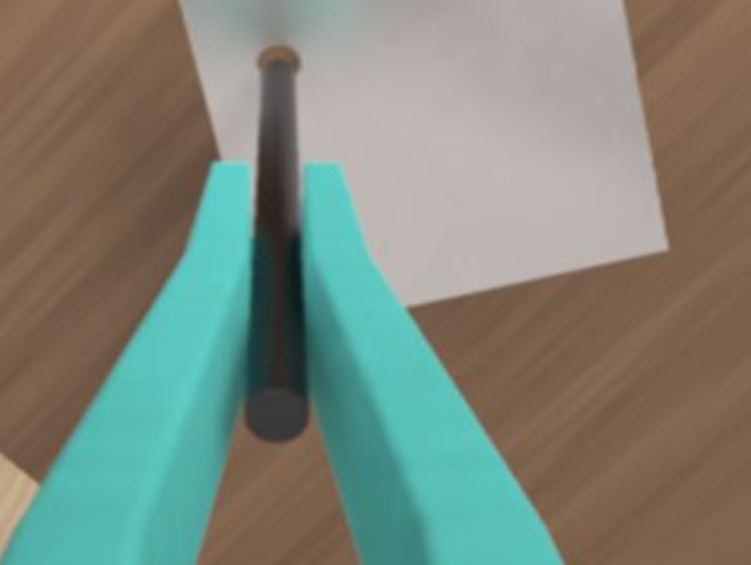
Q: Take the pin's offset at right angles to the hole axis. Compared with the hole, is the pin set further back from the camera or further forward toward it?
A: Further back
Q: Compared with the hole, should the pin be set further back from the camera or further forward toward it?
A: Further forward
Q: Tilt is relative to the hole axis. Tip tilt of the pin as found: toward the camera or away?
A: As found, the tip is tilted 5° toward the camera.
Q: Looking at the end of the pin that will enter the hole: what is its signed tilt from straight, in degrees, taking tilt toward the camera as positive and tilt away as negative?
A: 5°
